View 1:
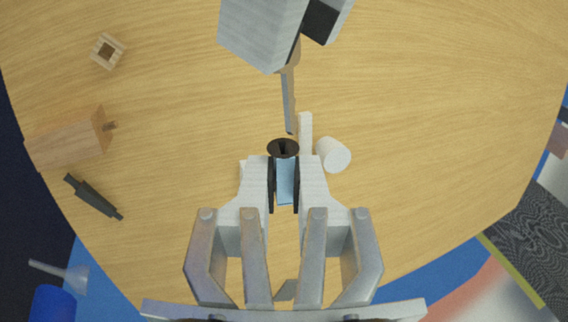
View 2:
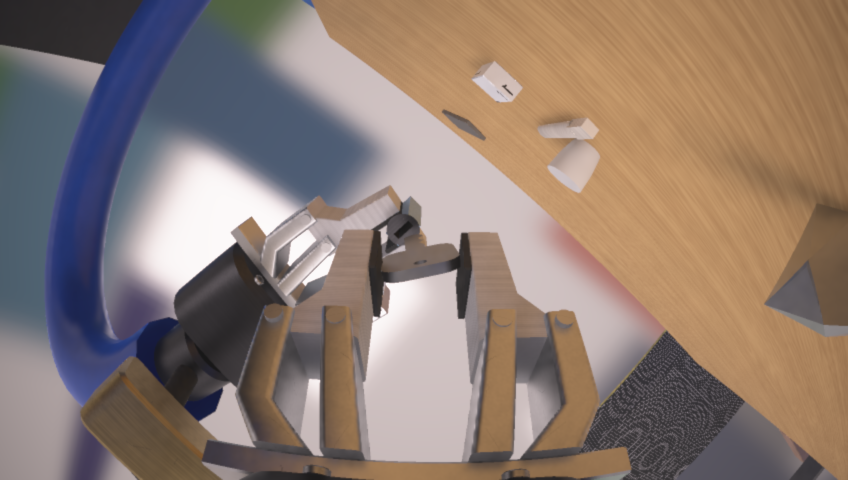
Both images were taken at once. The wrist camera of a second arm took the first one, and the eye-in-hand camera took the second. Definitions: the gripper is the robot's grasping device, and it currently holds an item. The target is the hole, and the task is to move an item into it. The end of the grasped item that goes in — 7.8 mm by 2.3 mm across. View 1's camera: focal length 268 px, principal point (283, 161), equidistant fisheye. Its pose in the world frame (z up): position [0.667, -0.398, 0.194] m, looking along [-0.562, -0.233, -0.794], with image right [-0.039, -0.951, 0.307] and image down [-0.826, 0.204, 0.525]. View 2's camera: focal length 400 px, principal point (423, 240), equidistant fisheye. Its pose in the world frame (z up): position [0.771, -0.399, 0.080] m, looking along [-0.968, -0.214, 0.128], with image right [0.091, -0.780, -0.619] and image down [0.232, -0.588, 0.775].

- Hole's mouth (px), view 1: (283, 147)
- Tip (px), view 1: (292, 133)
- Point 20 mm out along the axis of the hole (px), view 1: (283, 105)
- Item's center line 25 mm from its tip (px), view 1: (287, 74)
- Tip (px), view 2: (413, 237)
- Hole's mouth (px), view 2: (403, 230)
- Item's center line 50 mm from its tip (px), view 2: (422, 271)
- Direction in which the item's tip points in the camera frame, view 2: [-0.07, -0.20, 0.98]
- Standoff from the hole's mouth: 0.005 m
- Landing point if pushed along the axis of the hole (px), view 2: (414, 233)
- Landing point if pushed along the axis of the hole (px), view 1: (292, 143)
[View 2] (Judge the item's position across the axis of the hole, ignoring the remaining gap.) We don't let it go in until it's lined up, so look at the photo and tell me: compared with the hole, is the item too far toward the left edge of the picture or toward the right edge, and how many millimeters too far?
Toward the right edge, 5 mm
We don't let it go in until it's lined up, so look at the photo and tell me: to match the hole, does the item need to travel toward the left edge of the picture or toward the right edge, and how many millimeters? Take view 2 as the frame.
Toward the left edge, 5 mm
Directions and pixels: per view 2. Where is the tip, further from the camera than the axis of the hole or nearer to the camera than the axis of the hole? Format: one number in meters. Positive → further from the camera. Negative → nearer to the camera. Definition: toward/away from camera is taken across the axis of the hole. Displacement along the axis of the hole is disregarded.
0.001
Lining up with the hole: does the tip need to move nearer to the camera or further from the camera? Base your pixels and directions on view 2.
Nearer
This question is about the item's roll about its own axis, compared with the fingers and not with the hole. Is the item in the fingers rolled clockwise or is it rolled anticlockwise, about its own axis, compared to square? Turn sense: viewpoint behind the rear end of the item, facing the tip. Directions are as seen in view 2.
Anticlockwise
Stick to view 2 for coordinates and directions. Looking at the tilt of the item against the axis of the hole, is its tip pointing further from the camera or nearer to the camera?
Further
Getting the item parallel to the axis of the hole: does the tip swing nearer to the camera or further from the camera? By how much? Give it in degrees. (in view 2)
Nearer, 9°
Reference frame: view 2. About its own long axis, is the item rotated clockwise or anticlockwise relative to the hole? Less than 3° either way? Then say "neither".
Clockwise
